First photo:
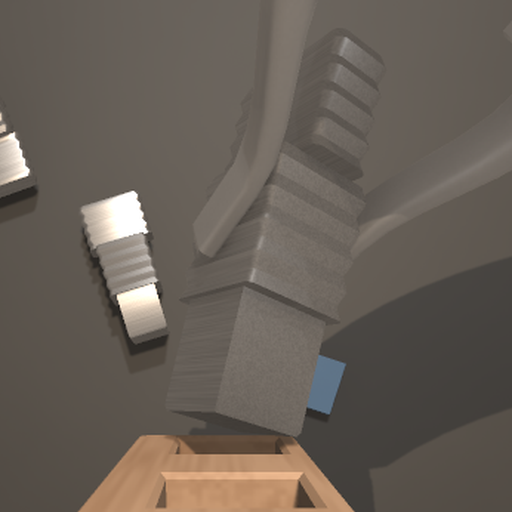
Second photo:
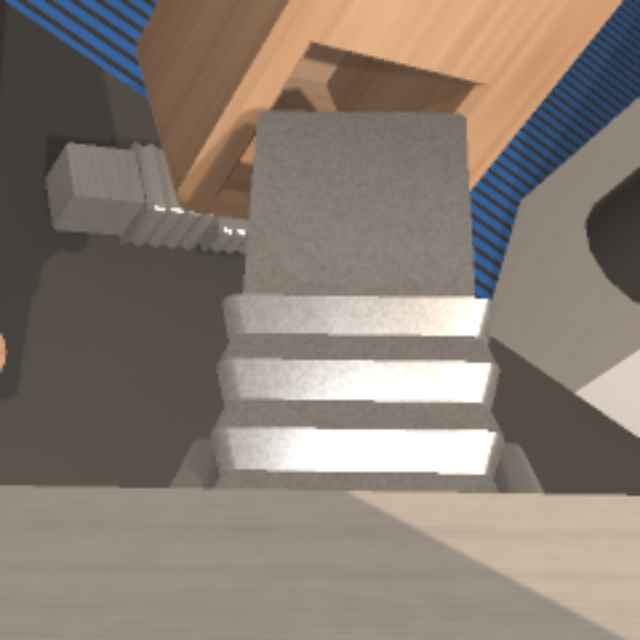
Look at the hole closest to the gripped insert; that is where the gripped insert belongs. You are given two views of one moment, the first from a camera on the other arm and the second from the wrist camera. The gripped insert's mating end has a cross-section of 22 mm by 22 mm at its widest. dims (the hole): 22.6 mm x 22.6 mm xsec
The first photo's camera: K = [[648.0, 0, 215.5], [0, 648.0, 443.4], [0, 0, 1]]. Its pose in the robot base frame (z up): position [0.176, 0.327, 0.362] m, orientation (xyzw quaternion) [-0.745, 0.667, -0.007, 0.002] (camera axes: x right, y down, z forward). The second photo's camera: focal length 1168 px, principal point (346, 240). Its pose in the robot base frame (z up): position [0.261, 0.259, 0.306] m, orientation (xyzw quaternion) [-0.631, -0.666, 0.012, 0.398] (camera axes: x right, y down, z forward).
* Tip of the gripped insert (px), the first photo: (229, 423)
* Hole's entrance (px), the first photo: (228, 444)
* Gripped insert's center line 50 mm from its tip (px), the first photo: (280, 206)
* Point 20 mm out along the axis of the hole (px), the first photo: (228, 352)
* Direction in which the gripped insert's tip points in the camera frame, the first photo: [-0.23, 0.97, -0.07]
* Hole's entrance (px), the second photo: (351, 142)
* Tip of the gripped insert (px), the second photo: (360, 172)
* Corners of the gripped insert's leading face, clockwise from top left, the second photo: (263, 110), (459, 113), (446, 225), (273, 223)
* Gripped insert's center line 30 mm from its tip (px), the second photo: (357, 411)
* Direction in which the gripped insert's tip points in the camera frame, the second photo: [0.02, -0.83, 0.56]
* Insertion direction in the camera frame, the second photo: [-0.29, -0.75, 0.59]
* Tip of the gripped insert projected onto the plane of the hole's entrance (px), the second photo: (348, 143)
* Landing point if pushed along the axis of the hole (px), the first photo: (229, 444)
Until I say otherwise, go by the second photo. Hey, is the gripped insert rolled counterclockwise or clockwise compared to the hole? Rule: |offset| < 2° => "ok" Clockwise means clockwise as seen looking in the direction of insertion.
Counterclockwise
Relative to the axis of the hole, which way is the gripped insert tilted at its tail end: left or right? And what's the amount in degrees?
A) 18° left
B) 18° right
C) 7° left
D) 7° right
A
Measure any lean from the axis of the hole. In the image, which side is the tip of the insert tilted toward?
Right
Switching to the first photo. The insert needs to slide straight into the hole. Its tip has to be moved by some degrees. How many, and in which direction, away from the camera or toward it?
13 degrees, away from the camera.
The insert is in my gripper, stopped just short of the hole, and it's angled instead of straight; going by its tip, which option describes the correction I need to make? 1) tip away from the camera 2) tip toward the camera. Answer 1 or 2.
1
